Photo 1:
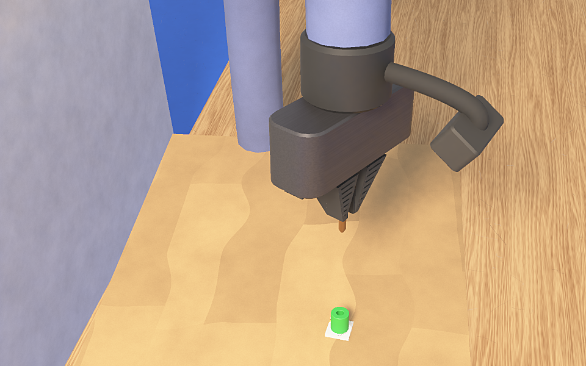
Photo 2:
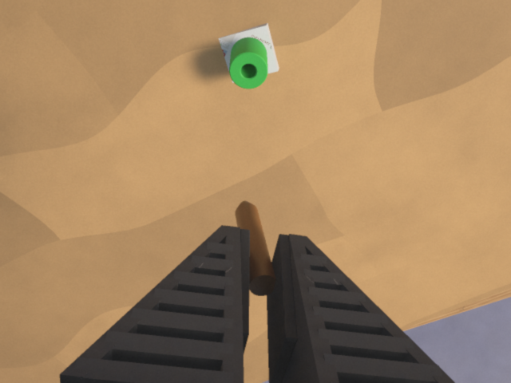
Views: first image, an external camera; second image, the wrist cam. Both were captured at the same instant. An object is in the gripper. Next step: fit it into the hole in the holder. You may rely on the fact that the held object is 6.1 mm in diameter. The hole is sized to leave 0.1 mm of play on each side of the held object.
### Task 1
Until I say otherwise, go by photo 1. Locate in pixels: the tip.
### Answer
(342, 231)
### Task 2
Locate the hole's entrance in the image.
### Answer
(340, 312)
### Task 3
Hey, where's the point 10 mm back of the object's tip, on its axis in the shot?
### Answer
(342, 222)
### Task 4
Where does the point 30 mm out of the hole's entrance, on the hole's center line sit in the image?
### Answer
(340, 286)
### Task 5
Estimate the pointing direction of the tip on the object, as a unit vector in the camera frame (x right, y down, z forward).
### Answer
[0.02, 0.74, 0.67]
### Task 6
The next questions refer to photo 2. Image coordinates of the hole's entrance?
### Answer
(248, 71)
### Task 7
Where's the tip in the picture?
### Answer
(244, 205)
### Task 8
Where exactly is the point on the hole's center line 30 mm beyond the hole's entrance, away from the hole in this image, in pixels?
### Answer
(247, 105)
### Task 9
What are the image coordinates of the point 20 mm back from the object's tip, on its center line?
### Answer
(255, 251)
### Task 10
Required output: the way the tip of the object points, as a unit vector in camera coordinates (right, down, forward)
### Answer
[-0.14, -0.53, 0.84]
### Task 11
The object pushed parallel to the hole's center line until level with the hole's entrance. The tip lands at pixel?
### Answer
(247, 73)
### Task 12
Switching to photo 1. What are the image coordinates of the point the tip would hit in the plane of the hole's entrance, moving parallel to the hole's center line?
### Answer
(339, 312)
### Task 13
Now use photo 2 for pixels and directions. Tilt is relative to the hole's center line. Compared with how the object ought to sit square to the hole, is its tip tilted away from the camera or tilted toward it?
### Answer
Away from the camera
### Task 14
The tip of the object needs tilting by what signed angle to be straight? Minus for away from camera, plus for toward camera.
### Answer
+5°
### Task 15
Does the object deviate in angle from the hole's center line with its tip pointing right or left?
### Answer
Left
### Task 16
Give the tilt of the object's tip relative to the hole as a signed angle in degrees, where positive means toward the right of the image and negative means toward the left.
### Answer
-8°
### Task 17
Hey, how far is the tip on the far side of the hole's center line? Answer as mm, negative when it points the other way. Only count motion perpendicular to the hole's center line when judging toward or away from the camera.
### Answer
0.7
